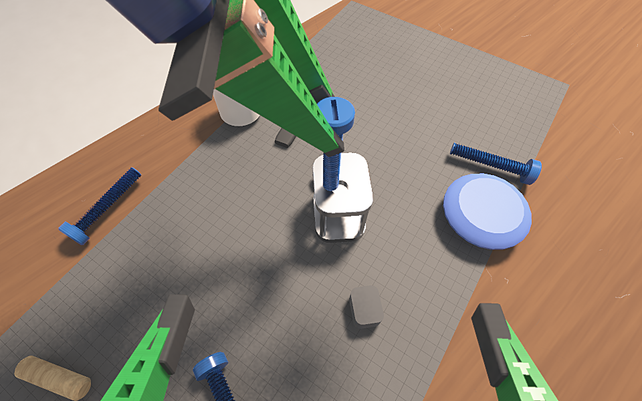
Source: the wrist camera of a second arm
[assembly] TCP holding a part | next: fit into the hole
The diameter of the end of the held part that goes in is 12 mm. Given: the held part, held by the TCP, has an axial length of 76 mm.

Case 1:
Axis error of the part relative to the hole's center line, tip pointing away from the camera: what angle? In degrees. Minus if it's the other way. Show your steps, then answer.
Tip at (330, 184)
50 mm back along its center line: (333, 140)
If it were straight, that would be at (333, 141)
The difference has a component of 1.0 px further from the camera
At about 1.28 px/mm, that's 1.0 / 1.28 = 0.8 mm
Its back end leans asin(0.8 / 50) = 1° that way, so its tip points nearer to the camera
=> -1
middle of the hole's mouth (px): (339, 187)
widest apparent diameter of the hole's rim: 17 px
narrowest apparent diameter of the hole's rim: 15 px
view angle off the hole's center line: 32 degrees
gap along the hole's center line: 3.5 mm
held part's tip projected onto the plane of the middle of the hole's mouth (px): (330, 187)
